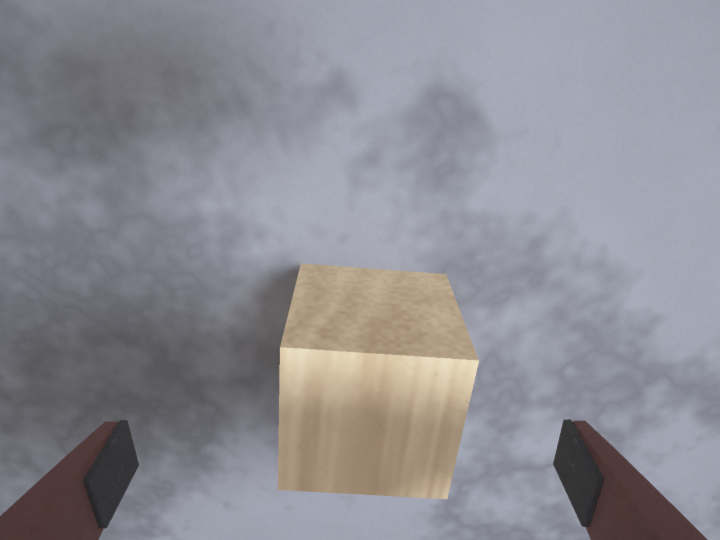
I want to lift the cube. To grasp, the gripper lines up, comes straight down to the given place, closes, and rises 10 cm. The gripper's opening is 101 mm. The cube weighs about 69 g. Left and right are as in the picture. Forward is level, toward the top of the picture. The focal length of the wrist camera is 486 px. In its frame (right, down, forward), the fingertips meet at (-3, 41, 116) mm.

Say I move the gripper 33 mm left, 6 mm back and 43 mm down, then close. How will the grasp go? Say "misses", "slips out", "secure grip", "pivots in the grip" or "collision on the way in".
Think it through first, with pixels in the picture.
Open fingertips: (90, 357) and (401, 356)
Their height above the table: 16 mm
Way in: a finger hits the cube at (419, 408).
Answer: collision on the way in
